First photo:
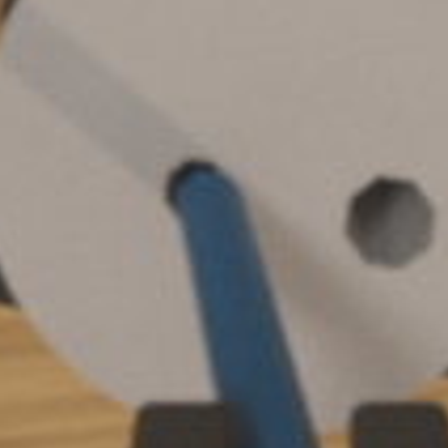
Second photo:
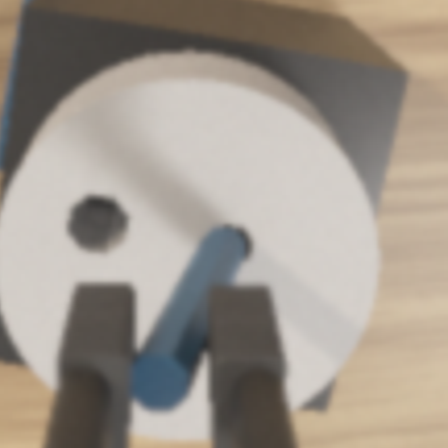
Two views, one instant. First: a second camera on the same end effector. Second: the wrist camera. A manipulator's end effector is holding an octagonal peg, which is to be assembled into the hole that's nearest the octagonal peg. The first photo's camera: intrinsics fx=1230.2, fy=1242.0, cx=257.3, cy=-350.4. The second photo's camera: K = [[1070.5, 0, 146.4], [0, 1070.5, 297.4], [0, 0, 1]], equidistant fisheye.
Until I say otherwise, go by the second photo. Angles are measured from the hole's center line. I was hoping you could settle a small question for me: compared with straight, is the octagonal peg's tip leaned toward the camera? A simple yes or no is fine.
No
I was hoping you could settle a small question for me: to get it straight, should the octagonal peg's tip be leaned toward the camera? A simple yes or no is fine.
Yes
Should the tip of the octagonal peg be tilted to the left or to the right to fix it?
The tip should be tilted to the left.
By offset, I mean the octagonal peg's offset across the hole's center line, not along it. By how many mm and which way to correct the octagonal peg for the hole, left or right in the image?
2 mm right
